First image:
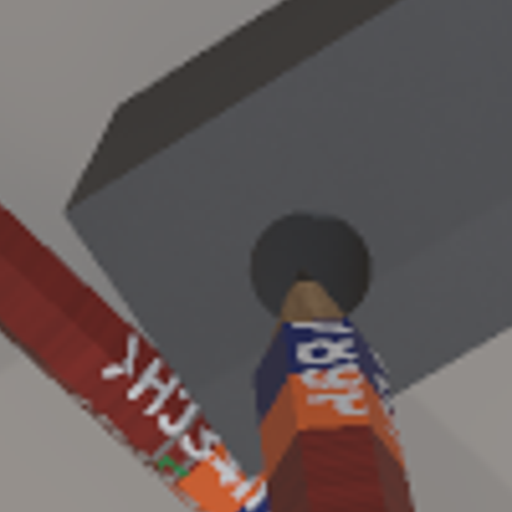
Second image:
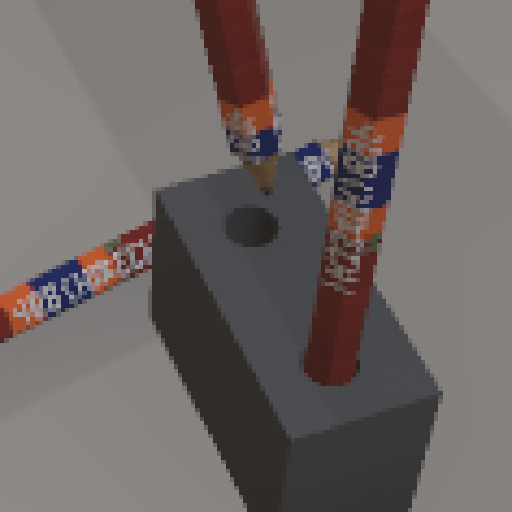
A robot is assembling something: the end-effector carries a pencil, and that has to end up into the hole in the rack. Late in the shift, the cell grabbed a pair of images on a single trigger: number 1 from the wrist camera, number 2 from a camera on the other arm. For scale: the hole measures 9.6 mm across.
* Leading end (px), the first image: (302, 274)
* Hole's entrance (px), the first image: (310, 269)
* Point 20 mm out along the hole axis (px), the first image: (297, 353)
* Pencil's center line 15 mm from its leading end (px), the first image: (319, 376)
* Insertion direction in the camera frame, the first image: [0.10, -0.31, 0.94]
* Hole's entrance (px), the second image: (251, 226)
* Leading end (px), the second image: (268, 194)
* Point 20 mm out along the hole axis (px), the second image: (260, 144)
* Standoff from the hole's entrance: 8.4 mm
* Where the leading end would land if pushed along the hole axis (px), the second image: (264, 227)
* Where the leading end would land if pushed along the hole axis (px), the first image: (307, 242)

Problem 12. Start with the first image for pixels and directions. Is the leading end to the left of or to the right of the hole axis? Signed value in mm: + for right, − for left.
-0.6

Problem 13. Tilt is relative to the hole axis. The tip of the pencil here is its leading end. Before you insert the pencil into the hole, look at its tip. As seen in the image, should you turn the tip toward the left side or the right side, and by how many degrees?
The right side, 9 degrees

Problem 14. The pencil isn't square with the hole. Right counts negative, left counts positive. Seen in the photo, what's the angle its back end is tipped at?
-9°

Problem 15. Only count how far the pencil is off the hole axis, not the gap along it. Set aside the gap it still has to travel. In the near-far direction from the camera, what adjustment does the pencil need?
Move it farther from the camera.

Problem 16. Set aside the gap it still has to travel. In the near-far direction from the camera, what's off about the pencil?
It's too near the camera.

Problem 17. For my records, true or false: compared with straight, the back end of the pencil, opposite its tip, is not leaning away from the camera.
False

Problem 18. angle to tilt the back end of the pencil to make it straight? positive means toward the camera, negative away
+10°

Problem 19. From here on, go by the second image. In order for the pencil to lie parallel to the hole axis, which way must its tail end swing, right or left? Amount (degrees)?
Right, 12°

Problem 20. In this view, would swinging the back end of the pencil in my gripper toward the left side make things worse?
Yes
